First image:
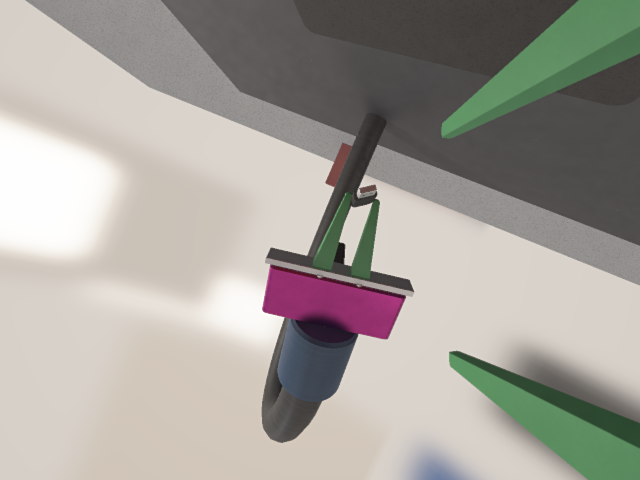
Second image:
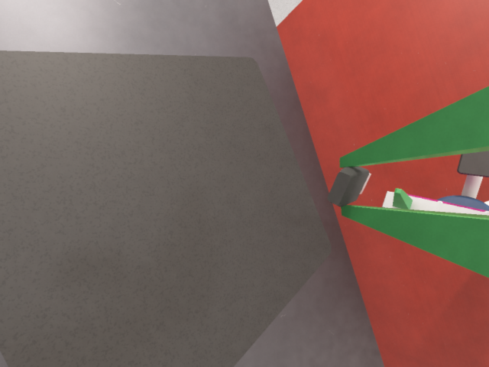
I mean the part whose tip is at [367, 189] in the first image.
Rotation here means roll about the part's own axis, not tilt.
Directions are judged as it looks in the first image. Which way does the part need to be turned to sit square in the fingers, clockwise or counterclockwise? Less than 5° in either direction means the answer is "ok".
clockwise
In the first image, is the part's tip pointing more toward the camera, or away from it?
toward
